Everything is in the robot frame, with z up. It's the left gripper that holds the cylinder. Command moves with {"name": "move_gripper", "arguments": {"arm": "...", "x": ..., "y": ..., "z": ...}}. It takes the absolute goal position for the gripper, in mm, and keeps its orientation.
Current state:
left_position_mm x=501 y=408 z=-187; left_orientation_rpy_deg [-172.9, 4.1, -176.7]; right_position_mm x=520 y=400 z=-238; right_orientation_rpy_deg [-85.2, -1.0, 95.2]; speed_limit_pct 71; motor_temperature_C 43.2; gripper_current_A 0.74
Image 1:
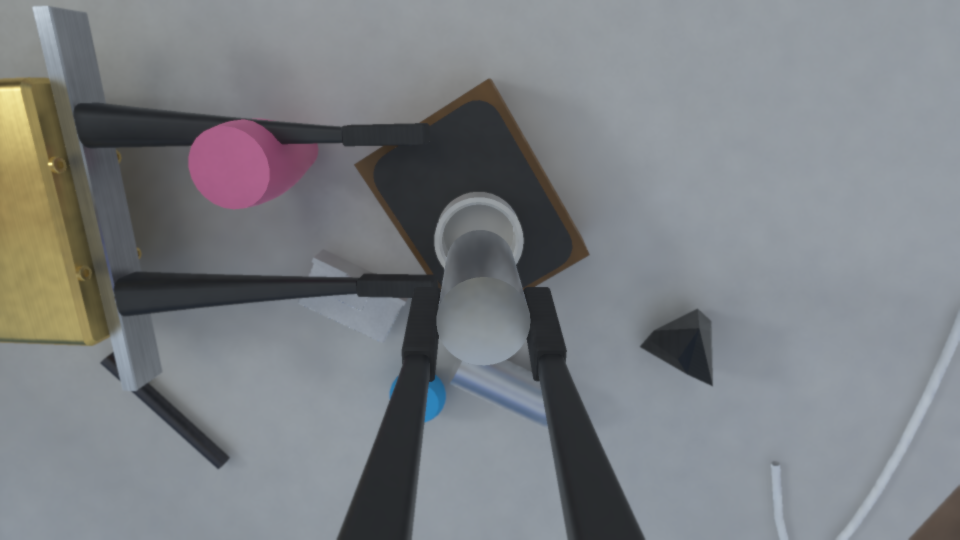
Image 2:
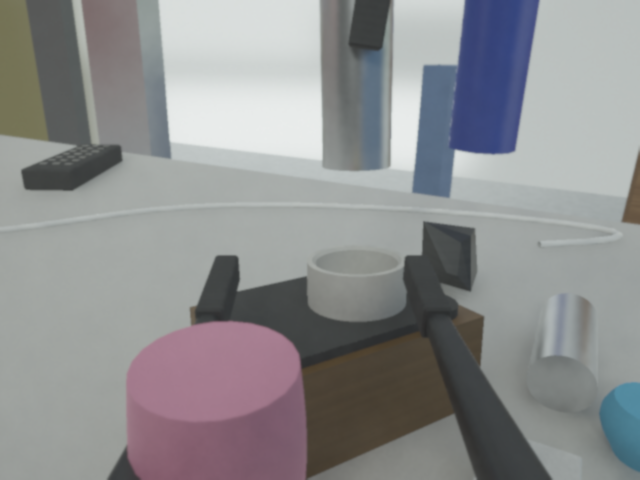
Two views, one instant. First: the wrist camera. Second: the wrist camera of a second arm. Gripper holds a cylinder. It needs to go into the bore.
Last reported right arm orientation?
[-85.2, -1.0, 95.2]
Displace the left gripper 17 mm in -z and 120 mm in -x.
{"name": "move_gripper", "arguments": {"arm": "left", "x": 381, "y": 408, "z": -204}}
